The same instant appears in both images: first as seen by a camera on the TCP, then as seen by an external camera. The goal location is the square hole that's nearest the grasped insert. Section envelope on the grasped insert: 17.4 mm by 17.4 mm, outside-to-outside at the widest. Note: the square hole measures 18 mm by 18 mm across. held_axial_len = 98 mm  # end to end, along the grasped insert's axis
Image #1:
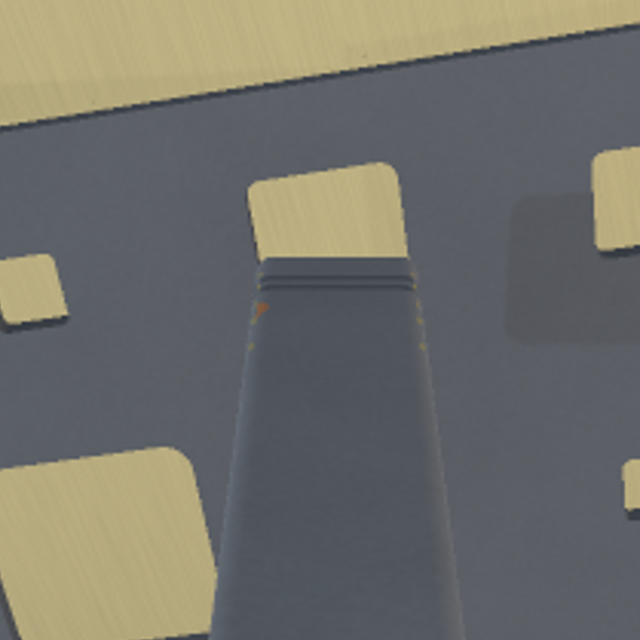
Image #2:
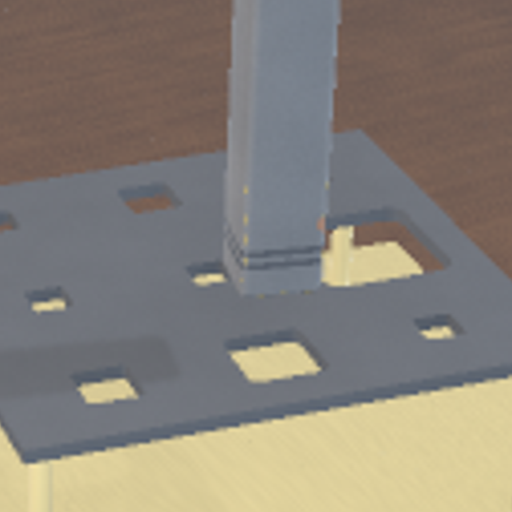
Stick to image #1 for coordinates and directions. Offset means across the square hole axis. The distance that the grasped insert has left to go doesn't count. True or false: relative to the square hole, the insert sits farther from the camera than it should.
True
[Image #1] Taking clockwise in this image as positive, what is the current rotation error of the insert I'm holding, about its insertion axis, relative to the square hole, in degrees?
+9°
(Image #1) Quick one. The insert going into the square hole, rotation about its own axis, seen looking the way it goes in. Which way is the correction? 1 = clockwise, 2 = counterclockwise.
2
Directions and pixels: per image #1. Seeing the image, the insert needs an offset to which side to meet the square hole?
The left
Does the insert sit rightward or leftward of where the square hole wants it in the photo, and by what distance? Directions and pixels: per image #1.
Rightward, 1.1 mm
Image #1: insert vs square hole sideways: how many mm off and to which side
1.1 mm, right
